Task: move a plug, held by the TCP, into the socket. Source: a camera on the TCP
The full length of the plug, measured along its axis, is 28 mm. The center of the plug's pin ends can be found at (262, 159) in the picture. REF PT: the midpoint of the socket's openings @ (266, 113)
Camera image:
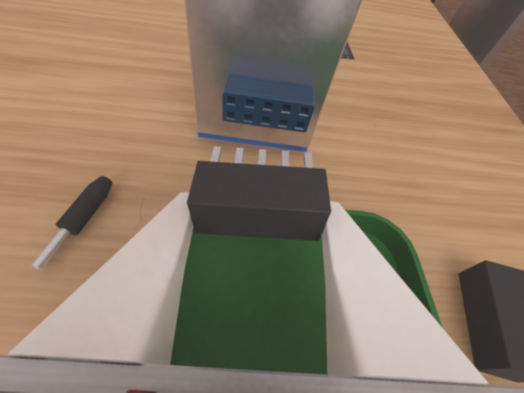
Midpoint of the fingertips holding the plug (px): (259, 200)
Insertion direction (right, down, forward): [0.08, -0.82, 0.57]
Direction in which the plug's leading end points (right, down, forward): [0.05, -0.78, 0.62]
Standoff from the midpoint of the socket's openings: 31 mm
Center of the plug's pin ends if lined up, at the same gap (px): (261, 167)
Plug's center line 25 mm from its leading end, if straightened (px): (256, 219)
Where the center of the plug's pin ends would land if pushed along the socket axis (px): (267, 106)
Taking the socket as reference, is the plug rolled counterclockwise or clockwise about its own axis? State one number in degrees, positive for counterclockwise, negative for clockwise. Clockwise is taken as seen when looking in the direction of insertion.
4
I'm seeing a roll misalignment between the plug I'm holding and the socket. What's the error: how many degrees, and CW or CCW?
4° CCW
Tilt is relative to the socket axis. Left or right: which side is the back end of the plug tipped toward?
Right
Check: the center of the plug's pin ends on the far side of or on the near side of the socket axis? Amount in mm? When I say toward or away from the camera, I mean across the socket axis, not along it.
Near side, 4 mm
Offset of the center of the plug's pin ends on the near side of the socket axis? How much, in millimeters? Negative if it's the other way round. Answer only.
4
